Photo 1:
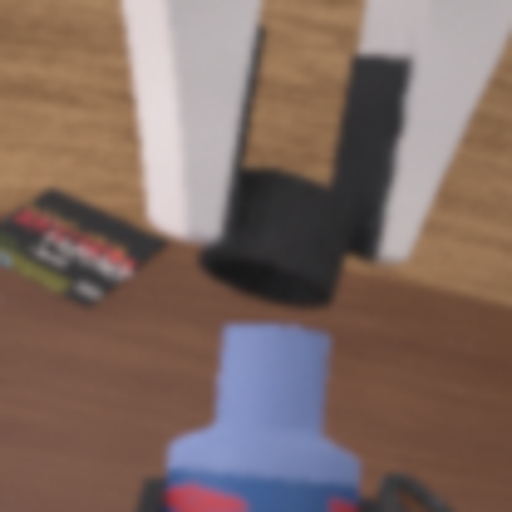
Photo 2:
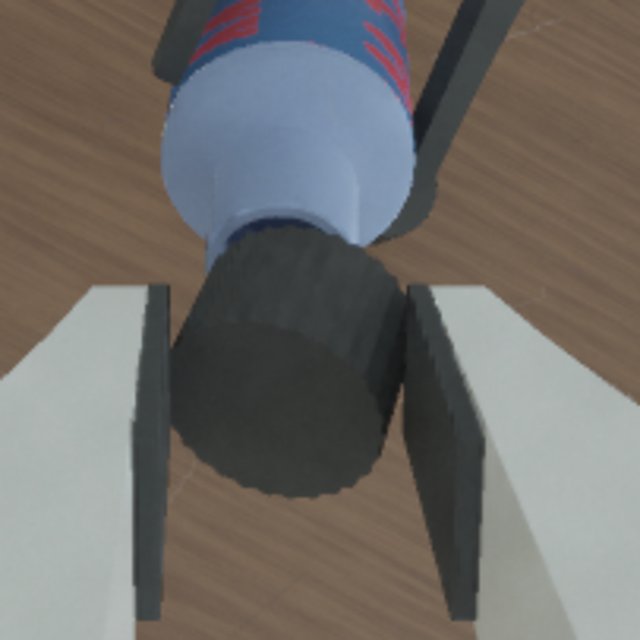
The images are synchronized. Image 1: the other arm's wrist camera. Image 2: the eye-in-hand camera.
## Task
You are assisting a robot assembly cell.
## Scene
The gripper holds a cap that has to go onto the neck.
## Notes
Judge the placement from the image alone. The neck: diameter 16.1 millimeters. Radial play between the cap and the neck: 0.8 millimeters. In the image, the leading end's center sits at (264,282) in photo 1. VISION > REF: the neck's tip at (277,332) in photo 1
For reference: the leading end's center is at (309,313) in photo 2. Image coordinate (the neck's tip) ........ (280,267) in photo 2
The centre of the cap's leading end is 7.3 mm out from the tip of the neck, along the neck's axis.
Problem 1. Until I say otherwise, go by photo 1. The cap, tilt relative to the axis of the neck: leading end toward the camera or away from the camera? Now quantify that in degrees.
toward, 7.3°

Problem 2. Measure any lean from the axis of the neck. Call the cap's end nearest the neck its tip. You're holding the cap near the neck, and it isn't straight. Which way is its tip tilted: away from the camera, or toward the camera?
toward

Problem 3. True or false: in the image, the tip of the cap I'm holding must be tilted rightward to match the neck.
True

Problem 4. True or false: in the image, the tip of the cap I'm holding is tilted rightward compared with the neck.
False

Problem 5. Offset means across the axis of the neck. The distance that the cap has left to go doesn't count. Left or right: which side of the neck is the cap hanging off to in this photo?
left

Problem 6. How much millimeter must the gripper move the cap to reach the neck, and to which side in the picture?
2.7 mm to the right

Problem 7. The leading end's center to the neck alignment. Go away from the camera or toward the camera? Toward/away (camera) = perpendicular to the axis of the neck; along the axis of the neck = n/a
away

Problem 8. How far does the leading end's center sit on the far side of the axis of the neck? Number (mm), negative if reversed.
-1.4
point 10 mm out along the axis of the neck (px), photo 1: (283,268)
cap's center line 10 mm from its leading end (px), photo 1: (283,223)
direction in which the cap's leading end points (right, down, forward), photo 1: [-0.29, 0.95, -0.08]
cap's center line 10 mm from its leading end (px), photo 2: (282,381)
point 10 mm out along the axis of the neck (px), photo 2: (277,330)
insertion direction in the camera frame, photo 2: [0.07, -0.51, 0.85]
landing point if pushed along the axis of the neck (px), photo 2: (310,268)
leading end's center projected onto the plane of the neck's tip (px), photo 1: (259,329)
